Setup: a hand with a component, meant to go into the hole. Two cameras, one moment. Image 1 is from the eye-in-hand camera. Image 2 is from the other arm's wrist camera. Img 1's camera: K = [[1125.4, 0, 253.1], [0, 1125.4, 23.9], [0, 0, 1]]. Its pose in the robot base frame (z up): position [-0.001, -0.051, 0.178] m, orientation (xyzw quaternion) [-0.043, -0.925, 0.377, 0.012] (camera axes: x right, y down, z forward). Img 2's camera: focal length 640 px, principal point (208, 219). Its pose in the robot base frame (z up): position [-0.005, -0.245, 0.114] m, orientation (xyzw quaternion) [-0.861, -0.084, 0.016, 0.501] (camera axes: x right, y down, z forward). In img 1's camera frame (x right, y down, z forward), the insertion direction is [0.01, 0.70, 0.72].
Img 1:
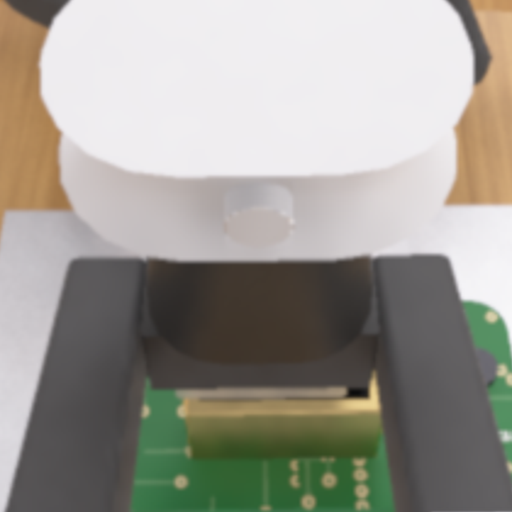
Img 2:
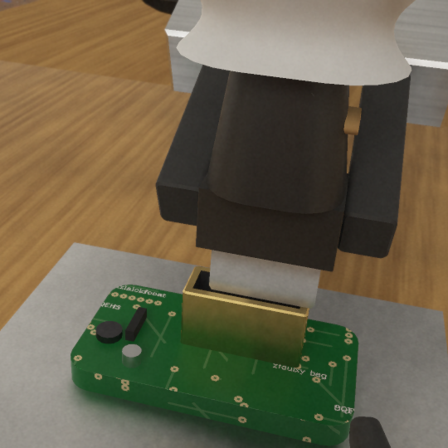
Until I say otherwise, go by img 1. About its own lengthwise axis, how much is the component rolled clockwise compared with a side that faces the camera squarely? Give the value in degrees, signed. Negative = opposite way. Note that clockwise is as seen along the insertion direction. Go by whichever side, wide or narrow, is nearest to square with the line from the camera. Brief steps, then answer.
Across its bottom, its midline runs from (182, 377) to (339, 375)
Square to the camera, that would run from (182, 377) to (339, 375)
So it's rolled about 0°
Answer: 0
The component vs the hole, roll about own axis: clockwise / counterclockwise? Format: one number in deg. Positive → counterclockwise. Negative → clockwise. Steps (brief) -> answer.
Across its bottom, its midline runs from (182, 377) to (339, 375)
Matched to the hole, that would run from (182, 377) to (339, 375)
So it's rolled about 0°
Answer: 0
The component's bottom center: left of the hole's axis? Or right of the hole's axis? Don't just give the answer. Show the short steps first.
Bottom at (260, 376), hole at (283, 375)
Gap along the axis ≈ 0.2 mm
Pushed straight in, it lands at (260, 377)
Its miss has a component of 23.1 px left
Scale that way ≈ 7.04 px/mm
Offset = 23.1 / 7.04 = 3.3 mm
Answer: left
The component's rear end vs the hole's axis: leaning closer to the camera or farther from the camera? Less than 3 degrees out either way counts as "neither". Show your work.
If it were straight, the component would be seen about 27° from end-on
It's seen about 27° from end-on
Its rear end leans 27 - 27 = 0°
Answer: neither
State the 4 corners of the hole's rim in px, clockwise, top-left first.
(199, 352), (366, 350), (370, 399), (198, 401)
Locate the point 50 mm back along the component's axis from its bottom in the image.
(257, 161)
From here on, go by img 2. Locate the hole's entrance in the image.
(248, 289)
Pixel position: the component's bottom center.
(263, 290)
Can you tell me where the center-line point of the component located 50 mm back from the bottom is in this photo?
(289, 72)
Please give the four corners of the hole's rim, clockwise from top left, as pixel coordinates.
(200, 270), (303, 289), (299, 309), (192, 288)
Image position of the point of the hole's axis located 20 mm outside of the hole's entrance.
(256, 211)
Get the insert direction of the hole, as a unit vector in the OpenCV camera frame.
[-0.06, 0.87, 0.50]
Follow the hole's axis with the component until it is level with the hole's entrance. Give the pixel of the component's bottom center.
(263, 291)
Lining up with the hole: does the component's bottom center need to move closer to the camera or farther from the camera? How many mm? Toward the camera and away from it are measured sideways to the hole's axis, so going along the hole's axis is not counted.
farther, 0.1 mm
